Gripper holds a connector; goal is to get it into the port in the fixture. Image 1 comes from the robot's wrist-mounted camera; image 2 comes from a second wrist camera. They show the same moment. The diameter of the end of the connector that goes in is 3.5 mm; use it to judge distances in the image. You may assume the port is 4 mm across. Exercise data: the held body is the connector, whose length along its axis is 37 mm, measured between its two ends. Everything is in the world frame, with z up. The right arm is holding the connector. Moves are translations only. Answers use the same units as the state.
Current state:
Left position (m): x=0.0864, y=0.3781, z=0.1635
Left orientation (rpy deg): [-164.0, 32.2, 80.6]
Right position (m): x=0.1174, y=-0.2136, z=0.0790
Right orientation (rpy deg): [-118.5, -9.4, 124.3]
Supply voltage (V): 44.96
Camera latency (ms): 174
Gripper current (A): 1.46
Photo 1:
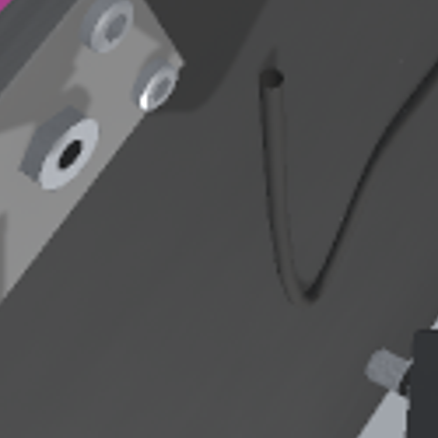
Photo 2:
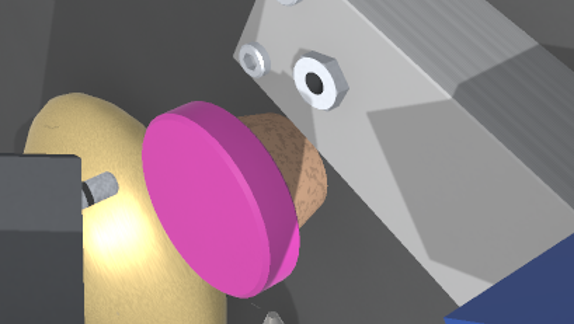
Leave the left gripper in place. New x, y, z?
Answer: x=0.0864, y=0.3781, z=0.1635
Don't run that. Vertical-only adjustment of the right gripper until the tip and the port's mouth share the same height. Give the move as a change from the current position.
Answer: x=0.0000, y=0.0000, z=-0.0406
